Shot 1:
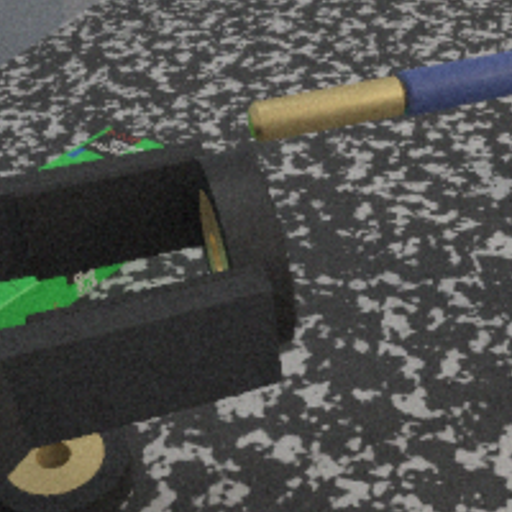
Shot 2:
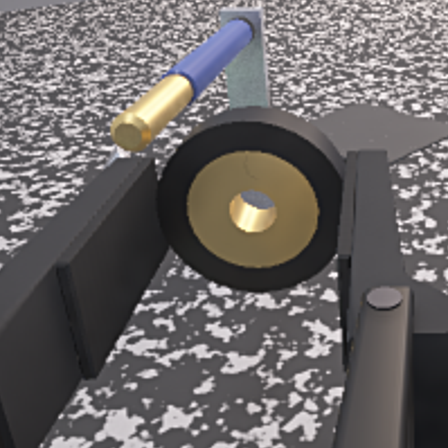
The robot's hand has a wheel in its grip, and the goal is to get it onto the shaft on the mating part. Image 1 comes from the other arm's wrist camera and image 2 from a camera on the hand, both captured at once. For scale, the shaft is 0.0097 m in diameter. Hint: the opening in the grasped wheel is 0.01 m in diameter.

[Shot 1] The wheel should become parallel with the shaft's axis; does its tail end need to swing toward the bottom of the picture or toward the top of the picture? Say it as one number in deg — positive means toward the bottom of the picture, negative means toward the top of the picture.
-1
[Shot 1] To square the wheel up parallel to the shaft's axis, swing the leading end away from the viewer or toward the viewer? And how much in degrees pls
1° toward
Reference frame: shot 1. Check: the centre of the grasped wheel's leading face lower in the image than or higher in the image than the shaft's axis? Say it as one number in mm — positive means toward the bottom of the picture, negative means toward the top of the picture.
+26.6
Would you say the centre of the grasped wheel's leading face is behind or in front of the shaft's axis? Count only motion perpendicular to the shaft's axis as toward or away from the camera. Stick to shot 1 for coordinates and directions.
In front
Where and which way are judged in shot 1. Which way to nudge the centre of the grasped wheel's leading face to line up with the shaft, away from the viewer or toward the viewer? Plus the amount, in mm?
20.1 mm away
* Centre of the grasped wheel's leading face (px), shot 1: (266, 245)
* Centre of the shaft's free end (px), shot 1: (250, 123)
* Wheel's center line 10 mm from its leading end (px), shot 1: (219, 256)
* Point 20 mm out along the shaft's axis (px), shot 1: (165, 139)
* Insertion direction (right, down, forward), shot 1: [0.95, -0.17, 0.27]
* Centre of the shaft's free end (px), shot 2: (128, 135)
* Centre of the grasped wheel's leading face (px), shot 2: (260, 190)
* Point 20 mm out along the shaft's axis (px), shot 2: (91, 169)
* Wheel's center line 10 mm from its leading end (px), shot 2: (253, 210)
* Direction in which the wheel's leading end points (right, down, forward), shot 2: [-0.01, -0.37, 0.93]
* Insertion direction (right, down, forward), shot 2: [0.01, -0.36, 0.93]
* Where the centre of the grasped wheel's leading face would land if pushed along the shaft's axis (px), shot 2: (265, 180)
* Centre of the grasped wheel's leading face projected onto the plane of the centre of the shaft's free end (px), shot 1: (291, 239)
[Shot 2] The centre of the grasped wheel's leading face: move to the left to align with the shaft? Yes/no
Yes
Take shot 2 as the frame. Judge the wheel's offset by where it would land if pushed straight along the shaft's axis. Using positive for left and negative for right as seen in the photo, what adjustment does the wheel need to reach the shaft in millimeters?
+31.4 mm
